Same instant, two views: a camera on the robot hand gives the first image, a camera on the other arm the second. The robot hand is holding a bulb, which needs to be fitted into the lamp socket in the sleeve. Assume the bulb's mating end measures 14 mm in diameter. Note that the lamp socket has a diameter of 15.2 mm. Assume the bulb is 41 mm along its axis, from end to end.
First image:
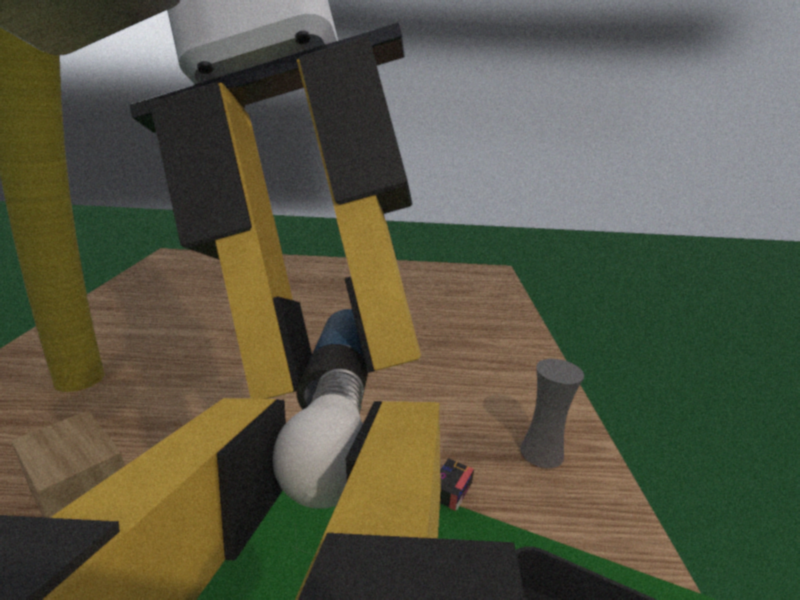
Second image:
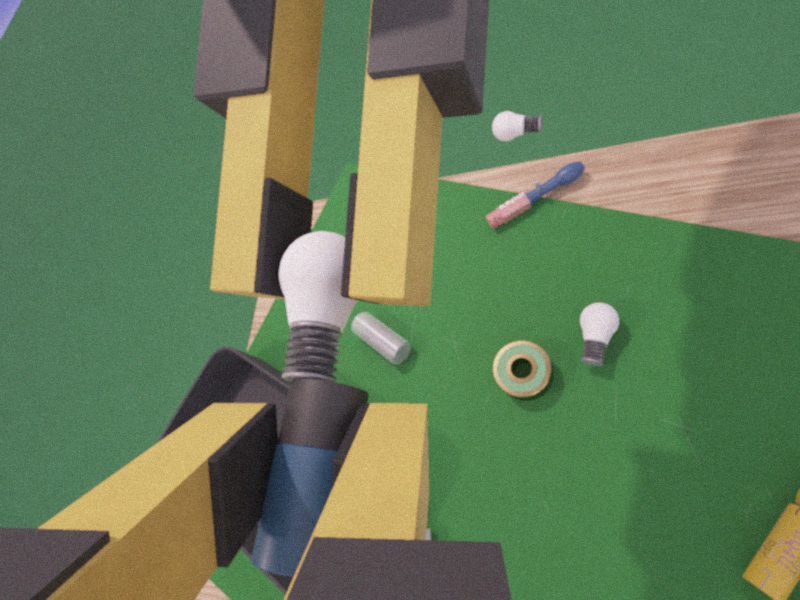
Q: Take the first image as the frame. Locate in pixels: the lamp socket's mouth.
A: [329, 397]
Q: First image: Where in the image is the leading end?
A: [340, 387]
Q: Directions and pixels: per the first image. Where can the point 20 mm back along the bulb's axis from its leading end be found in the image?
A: [329, 430]
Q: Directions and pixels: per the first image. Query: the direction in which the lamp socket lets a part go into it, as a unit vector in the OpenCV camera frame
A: [0.07, -0.43, 0.90]
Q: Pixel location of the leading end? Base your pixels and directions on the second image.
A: [308, 381]
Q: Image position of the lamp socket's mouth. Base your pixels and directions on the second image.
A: [330, 388]
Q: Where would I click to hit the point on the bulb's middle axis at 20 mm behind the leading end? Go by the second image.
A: [319, 306]
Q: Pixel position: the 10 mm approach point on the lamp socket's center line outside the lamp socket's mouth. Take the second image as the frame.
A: [337, 350]
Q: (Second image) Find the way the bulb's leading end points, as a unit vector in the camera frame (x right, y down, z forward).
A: [-0.08, 0.94, -0.33]
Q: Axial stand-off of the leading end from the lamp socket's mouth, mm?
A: 0.6 mm
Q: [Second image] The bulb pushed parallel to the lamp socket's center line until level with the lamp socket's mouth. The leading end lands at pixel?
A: [308, 383]
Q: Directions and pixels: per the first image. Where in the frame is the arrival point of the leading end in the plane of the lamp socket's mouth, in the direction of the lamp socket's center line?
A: [341, 386]
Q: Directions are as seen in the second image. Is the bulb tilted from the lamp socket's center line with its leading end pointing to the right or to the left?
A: right
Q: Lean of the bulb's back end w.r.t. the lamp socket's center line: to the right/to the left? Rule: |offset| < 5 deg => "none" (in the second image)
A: none
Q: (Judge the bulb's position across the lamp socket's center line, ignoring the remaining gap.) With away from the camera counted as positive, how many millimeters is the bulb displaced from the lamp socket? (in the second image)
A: -1.6 mm
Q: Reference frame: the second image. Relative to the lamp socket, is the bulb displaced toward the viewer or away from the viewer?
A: Toward the viewer
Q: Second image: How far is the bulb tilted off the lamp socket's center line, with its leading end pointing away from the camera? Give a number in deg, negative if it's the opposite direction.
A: +1
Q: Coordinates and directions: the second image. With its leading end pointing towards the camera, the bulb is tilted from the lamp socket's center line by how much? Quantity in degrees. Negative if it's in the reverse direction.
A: -1
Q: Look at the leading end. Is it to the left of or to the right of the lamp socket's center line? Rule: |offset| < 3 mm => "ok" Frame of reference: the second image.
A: left
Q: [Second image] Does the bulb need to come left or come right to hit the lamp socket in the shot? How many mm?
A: Right, 5.7 mm
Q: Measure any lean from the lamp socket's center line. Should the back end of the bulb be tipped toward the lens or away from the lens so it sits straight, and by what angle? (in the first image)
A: Away from the lens, 4°
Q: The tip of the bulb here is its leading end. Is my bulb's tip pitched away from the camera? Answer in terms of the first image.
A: Yes.
